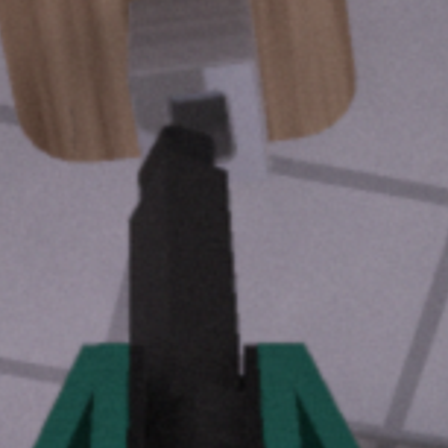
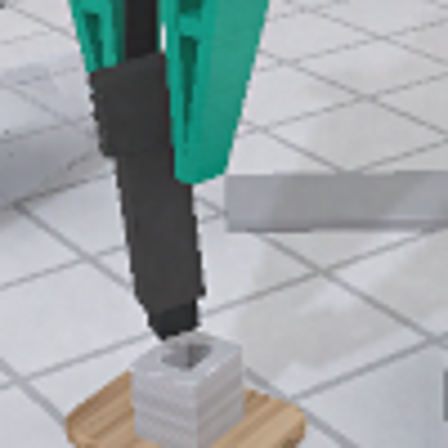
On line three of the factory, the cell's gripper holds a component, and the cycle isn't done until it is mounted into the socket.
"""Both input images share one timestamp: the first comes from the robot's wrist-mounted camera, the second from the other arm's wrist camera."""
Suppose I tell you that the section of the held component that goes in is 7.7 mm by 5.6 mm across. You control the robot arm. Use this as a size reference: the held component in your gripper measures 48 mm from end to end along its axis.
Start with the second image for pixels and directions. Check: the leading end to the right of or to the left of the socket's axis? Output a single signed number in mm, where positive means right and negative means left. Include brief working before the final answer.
Leading end at [174, 326], socket at [186, 353]
Gap along the axis ≈ 4.4 mm
Pushed straight in, it lands at [175, 349]
Its miss has a component of 10.7 px left
Scale that way ≈ 6.04 px/mm
Offset = 10.7 / 6.04 = 1.8 mm
=> -1.8
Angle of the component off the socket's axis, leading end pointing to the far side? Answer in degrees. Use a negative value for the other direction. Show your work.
If it were straight, the component would be seen about 60° from end-on
It's seen about 55° from end-on
Its rear end leans 60 - 55 = 5° to the near side, so its leading end points to the far side
=> 5
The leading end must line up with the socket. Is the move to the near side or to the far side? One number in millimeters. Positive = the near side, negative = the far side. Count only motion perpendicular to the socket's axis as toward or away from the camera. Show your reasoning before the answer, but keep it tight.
The second image: leading end at [174, 326], socket at [186, 353]
The first image: leading end at [176, 155], socket at [199, 128]
Let g be the gap along the axis, d the offset away from the second image's camera, and s the offset to the right in the second image
s ≈ -1.8 mm
In the second image it looks 4.6 mm out along the axis: 0.86 g + 0.51 d = 4.6
In the first image it looks 2.5 mm out along the axis: 0.57 g - 0.59 d - 0.56 s = 2.5
Solving: g = 4.4 mm, d = 1.7 mm
=> 1.7
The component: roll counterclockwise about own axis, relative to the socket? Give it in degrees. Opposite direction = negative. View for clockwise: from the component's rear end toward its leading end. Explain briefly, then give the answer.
Across its leading end, its midline runs from [153, 333] to [195, 318]
Matched to the socket, that would run from [161, 338] to [188, 314]
So it's rolled about 31° clockwise
=> -31
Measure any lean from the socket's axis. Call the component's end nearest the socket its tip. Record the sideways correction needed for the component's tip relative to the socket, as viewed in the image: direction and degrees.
Left, 4°
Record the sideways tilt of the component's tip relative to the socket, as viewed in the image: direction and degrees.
Right, 4°
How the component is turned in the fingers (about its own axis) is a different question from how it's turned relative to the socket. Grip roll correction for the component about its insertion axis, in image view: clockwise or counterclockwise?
counterclockwise
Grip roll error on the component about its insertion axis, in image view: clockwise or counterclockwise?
clockwise
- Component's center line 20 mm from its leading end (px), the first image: [181, 308]
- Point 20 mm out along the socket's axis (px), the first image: [204, 256]
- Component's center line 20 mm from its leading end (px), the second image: [159, 223]
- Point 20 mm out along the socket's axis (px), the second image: [181, 245]
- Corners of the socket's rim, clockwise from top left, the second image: [157, 359], [186, 338], [215, 348], [187, 369]
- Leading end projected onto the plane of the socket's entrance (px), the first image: [175, 129]
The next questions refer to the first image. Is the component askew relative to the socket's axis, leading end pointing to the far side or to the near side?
Near side
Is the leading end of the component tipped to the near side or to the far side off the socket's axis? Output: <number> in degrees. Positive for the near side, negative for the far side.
7
